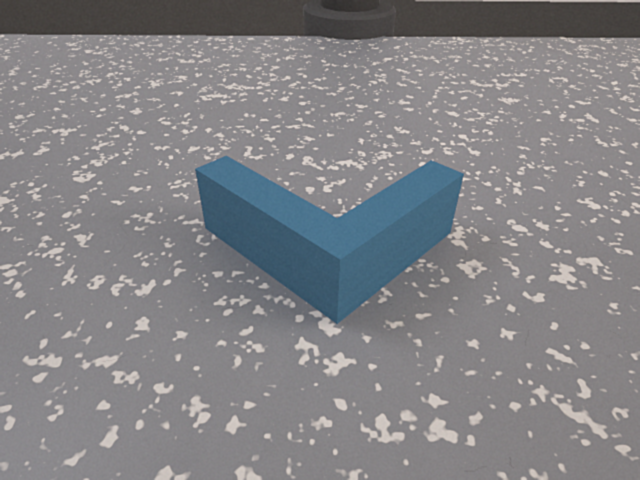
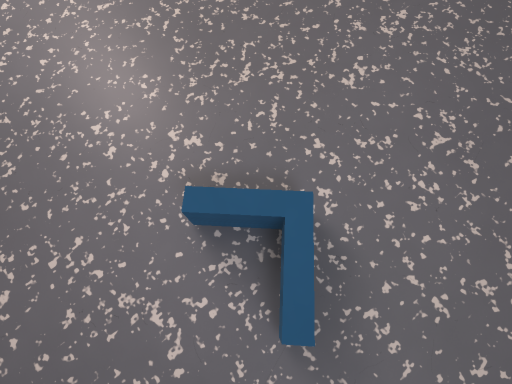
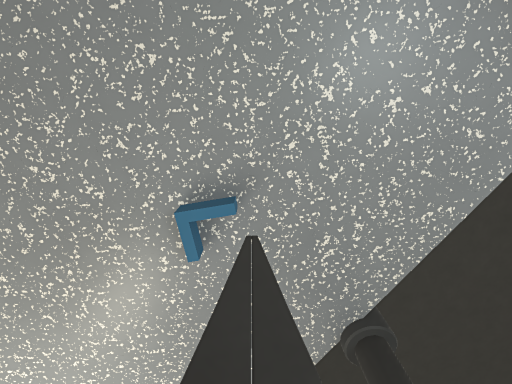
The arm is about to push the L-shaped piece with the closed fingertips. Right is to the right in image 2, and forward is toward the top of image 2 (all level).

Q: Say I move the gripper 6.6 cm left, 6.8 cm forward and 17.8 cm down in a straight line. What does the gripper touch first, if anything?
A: Nothing
